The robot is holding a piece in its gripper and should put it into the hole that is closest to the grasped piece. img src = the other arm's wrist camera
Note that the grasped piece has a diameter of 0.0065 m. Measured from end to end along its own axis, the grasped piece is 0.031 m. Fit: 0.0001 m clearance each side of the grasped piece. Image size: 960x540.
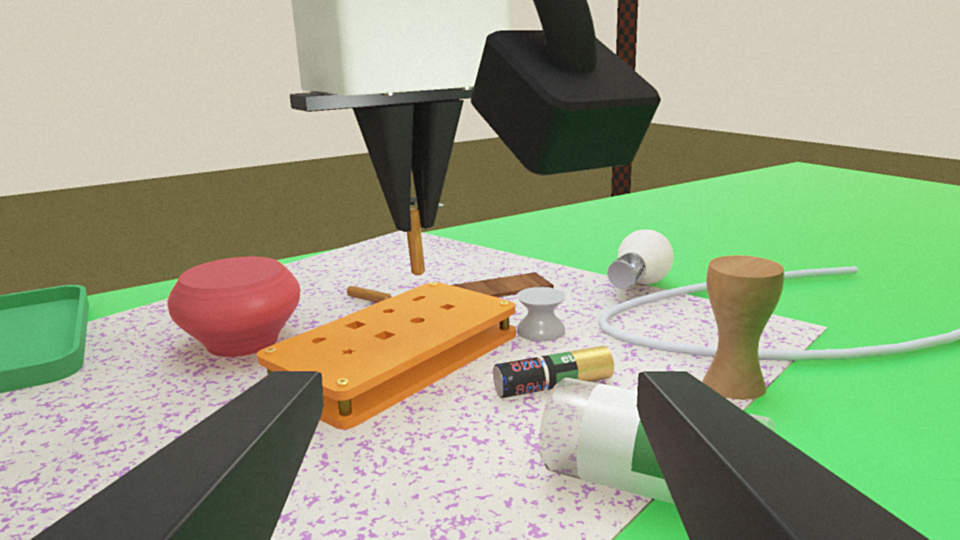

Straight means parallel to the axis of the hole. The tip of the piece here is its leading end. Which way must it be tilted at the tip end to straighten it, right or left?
left
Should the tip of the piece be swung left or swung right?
It should be swung left.
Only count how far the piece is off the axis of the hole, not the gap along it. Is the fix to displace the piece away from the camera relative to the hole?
Yes
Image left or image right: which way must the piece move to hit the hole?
Image left
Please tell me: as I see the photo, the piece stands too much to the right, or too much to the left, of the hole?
Too much to the right
